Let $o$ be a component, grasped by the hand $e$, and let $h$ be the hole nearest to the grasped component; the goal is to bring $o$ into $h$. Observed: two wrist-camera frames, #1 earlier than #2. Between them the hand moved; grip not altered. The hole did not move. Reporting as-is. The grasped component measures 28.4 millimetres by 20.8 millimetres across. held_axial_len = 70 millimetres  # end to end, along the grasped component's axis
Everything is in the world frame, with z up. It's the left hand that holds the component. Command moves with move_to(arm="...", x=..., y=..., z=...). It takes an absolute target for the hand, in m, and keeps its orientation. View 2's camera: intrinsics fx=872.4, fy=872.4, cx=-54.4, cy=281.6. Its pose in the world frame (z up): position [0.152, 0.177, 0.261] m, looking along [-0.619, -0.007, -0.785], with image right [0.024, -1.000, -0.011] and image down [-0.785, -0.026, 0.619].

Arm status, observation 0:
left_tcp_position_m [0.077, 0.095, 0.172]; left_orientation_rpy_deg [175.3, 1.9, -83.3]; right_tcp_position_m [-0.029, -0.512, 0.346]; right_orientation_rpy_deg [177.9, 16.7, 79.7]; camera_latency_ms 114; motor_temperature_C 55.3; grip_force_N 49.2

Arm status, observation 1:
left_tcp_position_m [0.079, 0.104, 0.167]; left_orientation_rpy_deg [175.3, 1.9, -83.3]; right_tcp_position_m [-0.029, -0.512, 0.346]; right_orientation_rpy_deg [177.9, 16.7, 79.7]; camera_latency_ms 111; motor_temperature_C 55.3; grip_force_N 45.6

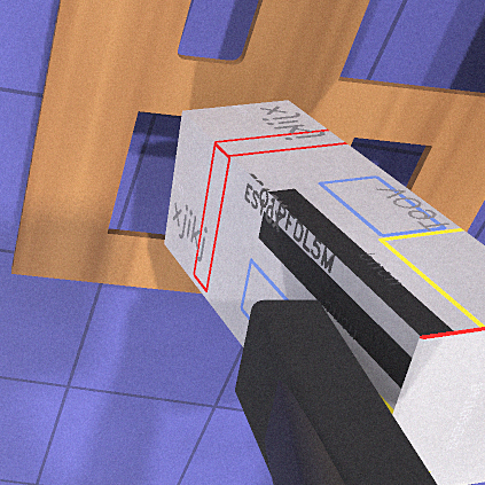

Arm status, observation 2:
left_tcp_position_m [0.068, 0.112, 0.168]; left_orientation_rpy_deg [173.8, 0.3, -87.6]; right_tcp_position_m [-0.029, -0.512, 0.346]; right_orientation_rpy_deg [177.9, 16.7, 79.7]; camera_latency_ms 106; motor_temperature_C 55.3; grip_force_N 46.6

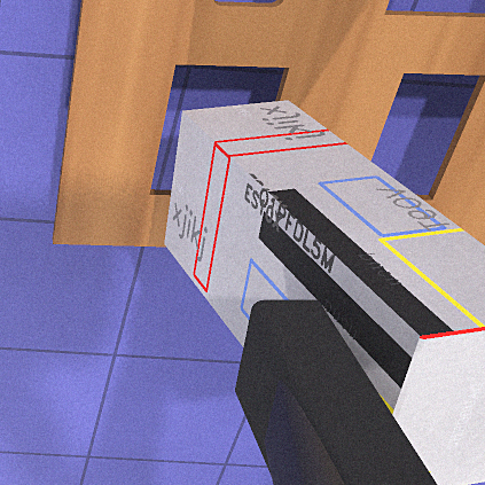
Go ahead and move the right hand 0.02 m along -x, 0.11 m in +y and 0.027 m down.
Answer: move_to(arm="right", x=-0.049, y=-0.402, z=0.319)
